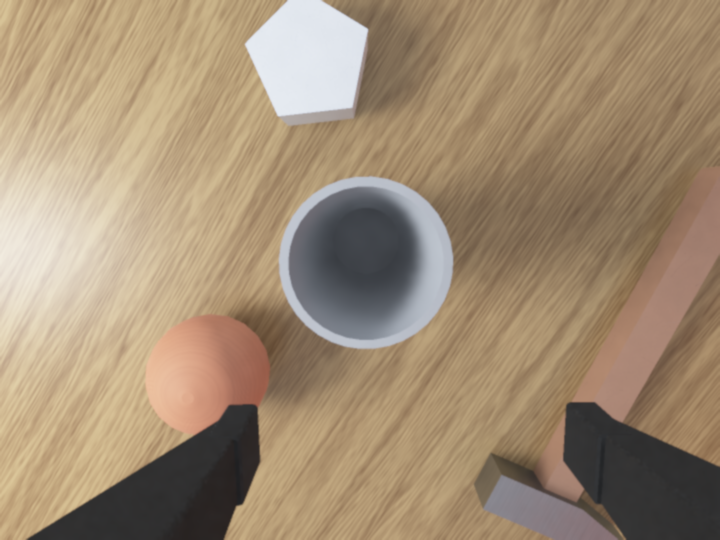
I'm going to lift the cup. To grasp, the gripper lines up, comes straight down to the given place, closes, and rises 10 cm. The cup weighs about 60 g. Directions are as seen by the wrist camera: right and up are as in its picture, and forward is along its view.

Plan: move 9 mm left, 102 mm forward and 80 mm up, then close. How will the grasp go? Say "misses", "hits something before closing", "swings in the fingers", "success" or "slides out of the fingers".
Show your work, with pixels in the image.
Open fingertips: (288, 180) and (445, 178)
Their height above the table: 62 mm
Way in: clear.
The fingers overlap it by 43 mm from their tips.
They meet a corner or a slope.
That's too steep for friction to hold.
Answer: slides out of the fingers
